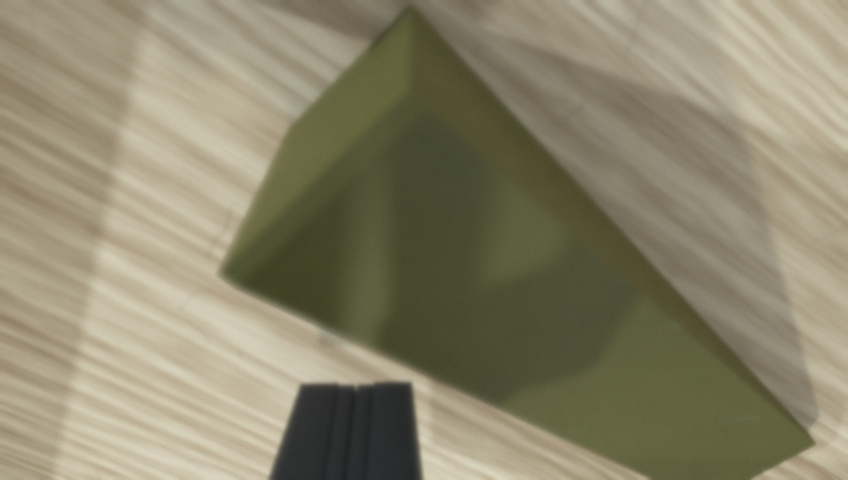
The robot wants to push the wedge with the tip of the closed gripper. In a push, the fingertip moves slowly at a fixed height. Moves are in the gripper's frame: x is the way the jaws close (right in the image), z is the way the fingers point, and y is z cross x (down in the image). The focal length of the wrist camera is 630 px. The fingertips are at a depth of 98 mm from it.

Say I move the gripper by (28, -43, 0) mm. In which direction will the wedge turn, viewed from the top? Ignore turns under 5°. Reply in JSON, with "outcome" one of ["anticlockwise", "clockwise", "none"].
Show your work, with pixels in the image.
The push goes from (359, 423) to (564, 166).
In the image, it goes mostly up.
The center of mass is at (544, 293). Projected to the push's height, it's at (542, 288).
The push's line passes left of the center of mass.
Pushing up, left of the center of mass, turns it clockwise.
Answer: {"outcome": "clockwise"}
